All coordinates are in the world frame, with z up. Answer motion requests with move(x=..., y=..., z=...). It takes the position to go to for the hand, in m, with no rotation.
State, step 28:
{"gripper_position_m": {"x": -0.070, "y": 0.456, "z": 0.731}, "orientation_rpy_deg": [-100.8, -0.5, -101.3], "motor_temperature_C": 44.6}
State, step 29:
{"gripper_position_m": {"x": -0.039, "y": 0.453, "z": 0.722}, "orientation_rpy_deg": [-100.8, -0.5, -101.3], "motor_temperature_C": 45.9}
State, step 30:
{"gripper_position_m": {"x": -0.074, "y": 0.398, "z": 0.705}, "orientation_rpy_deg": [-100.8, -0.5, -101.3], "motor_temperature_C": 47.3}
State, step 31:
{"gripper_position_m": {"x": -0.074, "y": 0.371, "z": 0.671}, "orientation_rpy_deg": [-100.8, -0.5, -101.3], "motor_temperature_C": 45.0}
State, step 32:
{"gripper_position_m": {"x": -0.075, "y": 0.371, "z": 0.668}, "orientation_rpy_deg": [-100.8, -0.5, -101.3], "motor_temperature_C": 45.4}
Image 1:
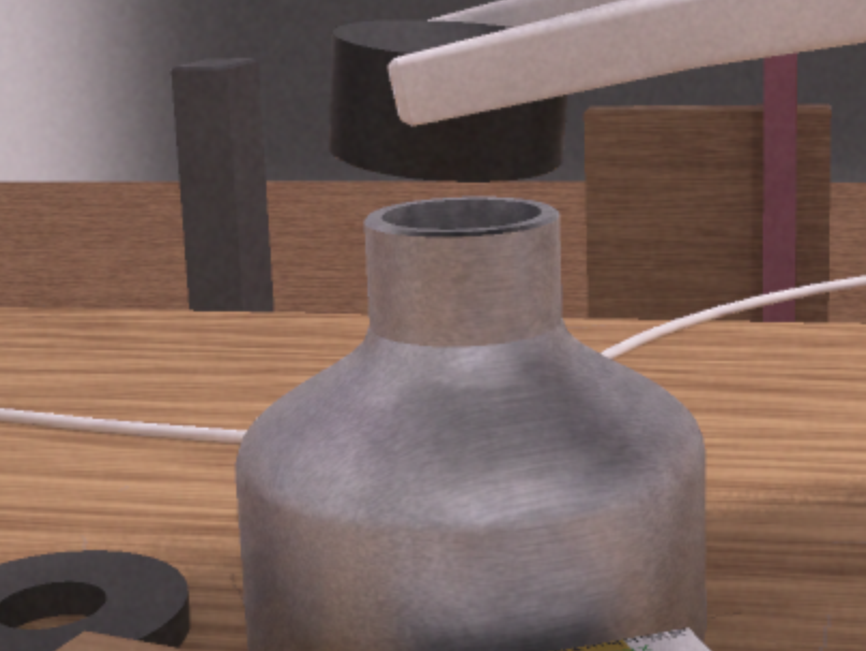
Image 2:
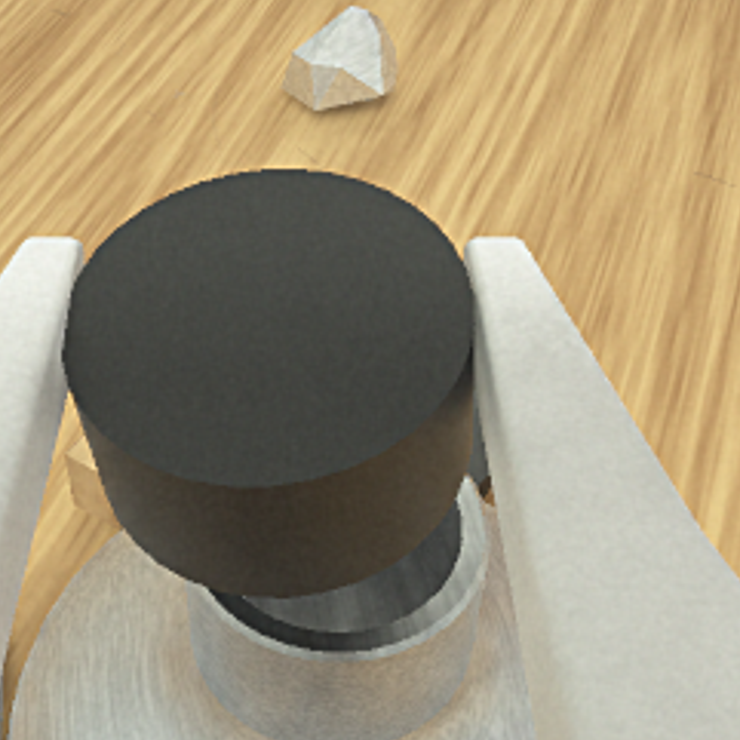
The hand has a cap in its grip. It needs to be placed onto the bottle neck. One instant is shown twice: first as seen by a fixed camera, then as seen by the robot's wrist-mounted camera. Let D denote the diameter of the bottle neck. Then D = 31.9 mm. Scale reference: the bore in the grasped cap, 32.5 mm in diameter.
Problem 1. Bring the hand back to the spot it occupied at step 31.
move(x=-0.074, y=0.371, z=0.671)

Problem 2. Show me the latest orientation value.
[-100.8, -0.5, -101.3]

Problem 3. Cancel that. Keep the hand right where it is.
move(x=-0.075, y=0.371, z=0.668)
